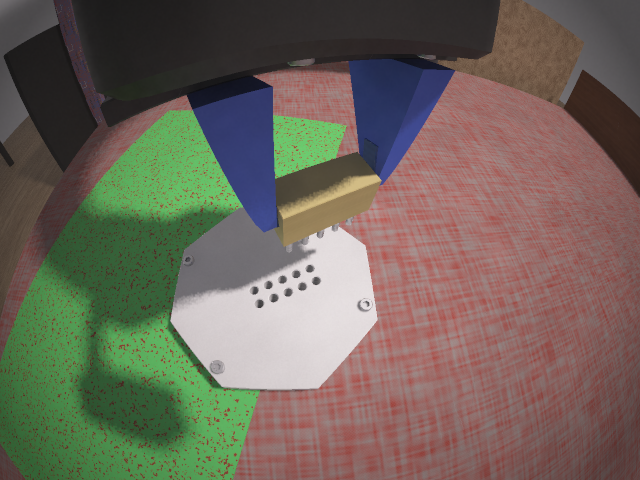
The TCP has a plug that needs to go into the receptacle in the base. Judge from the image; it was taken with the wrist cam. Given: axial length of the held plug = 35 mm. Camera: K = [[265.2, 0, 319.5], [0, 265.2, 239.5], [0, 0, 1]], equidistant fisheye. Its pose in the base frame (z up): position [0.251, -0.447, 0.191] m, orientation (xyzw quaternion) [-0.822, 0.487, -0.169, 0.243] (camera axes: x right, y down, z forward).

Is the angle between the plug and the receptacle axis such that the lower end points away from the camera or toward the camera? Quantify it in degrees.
away, 7°
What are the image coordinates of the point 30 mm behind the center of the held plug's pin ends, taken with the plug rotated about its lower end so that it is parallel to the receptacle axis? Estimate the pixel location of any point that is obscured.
[318, 181]
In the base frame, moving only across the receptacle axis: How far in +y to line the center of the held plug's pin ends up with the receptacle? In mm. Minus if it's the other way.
5.2
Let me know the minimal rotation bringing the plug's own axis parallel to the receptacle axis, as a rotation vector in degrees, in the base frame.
[-6, 4, 0]
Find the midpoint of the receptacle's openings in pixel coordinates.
[284, 285]
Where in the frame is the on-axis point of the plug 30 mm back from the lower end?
[323, 188]
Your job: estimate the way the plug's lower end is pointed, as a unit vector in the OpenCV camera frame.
[-0.10, 0.46, 0.88]
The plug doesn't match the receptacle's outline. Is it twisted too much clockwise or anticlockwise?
anticlockwise
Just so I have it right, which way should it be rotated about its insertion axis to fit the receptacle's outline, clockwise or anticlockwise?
Clockwise
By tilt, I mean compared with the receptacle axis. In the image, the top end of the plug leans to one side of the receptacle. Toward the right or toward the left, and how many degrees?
Toward the right, 3°
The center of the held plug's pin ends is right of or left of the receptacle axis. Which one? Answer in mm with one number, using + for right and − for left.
16.6
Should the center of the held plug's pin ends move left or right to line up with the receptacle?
left
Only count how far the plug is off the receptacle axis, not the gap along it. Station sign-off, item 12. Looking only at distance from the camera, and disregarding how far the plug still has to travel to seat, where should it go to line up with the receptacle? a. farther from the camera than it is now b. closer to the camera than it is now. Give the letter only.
b
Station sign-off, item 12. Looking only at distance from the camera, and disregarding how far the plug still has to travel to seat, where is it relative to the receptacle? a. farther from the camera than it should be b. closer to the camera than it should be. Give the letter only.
a
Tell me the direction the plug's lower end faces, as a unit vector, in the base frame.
[0.07, 0.11, -0.99]
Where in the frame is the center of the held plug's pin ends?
[315, 228]
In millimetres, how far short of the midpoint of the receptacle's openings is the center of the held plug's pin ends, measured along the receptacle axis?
26.3 mm
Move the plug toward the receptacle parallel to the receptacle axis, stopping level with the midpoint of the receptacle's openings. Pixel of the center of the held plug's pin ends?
[314, 257]
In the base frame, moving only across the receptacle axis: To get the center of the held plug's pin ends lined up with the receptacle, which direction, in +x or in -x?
-x
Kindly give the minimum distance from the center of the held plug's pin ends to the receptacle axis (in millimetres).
23.3 mm
